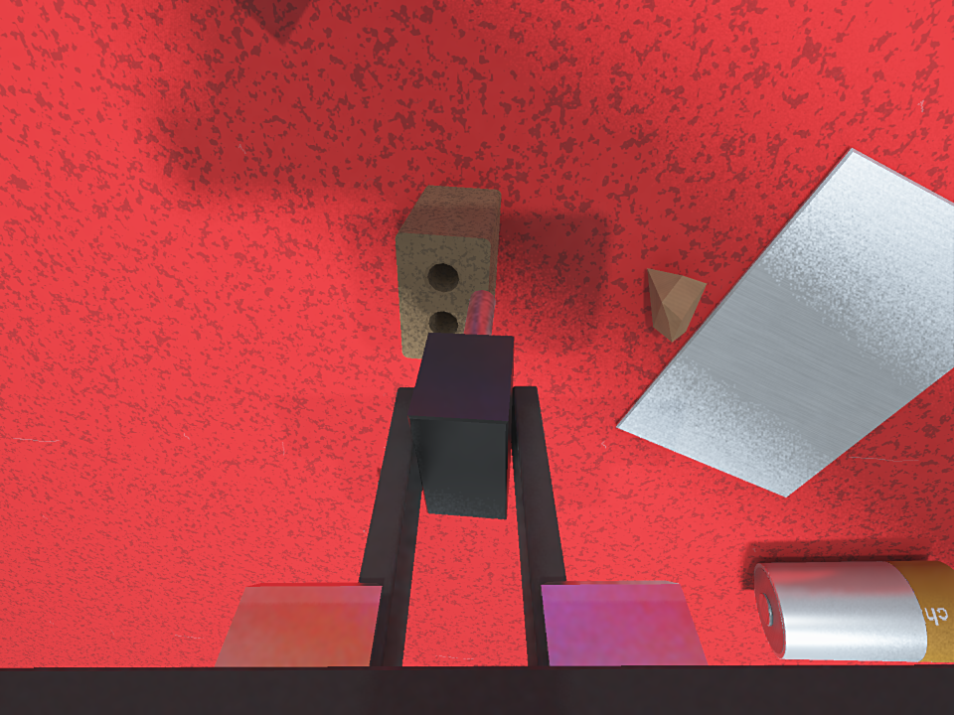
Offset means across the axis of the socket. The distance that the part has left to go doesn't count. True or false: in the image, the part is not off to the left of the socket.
True
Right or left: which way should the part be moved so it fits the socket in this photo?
left
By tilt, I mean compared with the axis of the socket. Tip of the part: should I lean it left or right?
Right.
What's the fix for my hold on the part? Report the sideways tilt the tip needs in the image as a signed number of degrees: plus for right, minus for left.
2.3°
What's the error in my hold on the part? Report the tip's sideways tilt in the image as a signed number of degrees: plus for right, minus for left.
-2.3°
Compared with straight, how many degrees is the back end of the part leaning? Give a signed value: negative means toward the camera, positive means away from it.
+9.0°
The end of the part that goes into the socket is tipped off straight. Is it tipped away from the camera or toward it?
toward
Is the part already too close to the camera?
Yes
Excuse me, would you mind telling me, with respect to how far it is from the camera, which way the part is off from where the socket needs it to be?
Too near the camera
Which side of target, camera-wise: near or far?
Near.
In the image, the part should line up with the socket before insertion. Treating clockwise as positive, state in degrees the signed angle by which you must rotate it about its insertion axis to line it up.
+3.0°
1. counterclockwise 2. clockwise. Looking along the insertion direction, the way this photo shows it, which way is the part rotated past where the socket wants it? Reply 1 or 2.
1
